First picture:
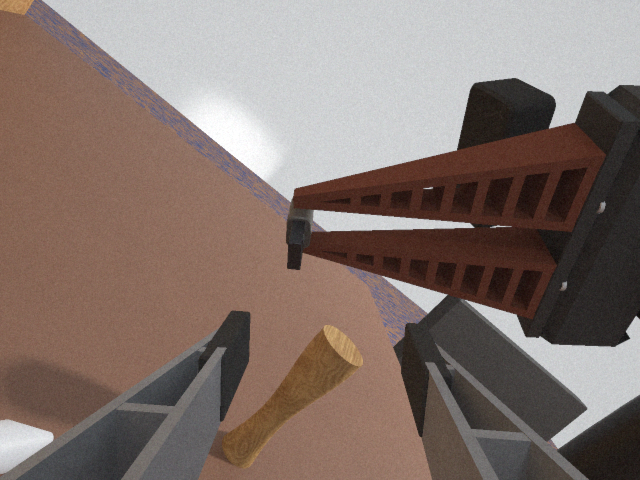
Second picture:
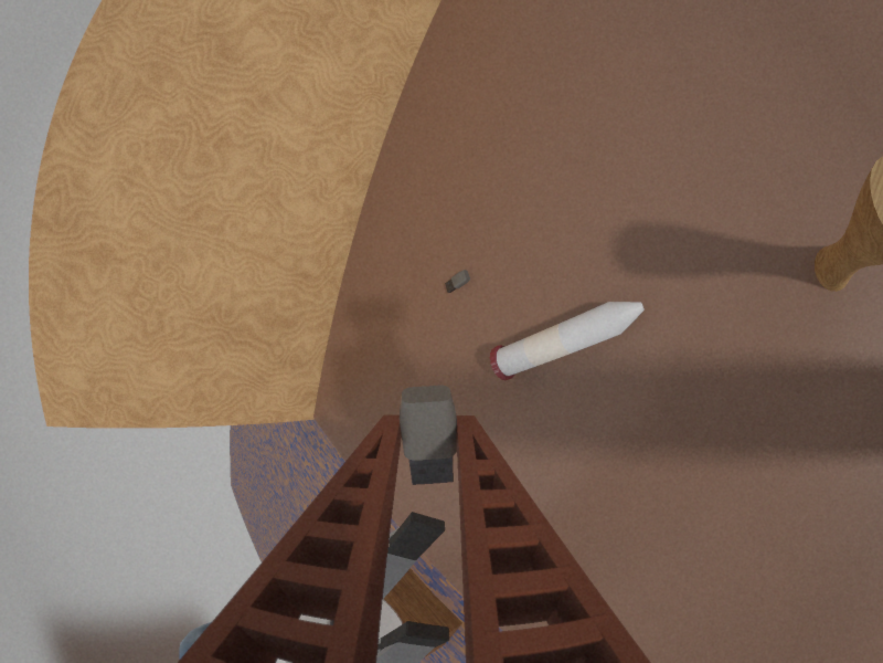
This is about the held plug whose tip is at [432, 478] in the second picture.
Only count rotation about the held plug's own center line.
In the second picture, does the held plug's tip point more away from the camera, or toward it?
away
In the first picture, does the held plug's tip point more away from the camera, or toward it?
toward
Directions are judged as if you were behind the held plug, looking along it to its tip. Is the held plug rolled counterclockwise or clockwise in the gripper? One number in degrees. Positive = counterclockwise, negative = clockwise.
4
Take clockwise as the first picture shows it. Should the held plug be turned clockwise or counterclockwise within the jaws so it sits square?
counterclockwise
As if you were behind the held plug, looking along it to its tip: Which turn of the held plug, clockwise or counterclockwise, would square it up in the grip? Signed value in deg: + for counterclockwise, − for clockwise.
-4
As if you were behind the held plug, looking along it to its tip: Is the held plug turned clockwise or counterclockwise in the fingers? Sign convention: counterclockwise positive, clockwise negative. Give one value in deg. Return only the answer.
4
